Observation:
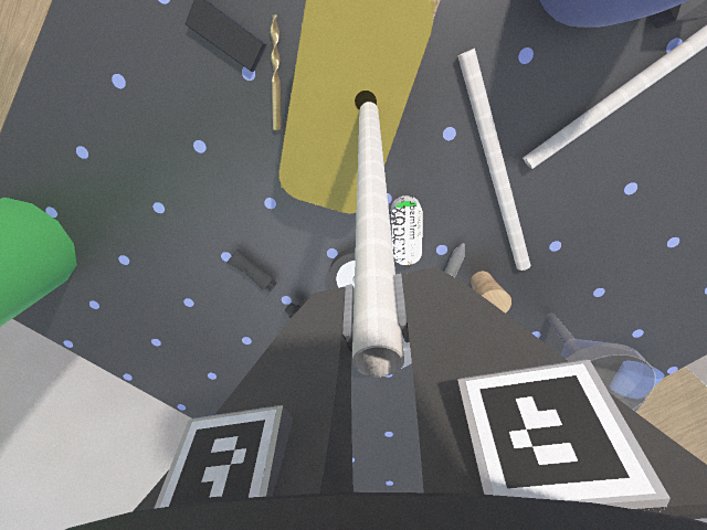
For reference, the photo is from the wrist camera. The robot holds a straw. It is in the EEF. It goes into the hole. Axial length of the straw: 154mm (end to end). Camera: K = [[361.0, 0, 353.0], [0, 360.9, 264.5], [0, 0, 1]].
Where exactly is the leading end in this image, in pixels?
(368, 112)

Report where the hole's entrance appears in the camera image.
(365, 102)

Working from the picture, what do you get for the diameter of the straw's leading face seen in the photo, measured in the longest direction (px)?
20

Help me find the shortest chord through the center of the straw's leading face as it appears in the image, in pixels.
19

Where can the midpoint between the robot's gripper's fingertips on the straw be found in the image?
(376, 287)

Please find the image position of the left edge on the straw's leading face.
(359, 111)

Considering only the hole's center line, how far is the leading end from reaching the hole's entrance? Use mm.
Unclear when looking along the axis: roughly 0 to 18 mm. A look from the side would settle it.

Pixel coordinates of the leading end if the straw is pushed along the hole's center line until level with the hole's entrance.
(368, 111)

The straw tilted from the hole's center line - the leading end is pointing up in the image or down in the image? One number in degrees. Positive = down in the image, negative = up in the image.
-1

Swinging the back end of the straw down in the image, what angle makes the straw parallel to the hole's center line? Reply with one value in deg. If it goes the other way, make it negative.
-1

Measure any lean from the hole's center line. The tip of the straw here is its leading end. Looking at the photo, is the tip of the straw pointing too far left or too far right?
It's pointing too far left.

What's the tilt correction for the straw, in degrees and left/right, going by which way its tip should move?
4° right

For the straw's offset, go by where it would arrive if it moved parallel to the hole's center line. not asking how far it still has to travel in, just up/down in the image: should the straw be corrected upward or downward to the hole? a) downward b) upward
b
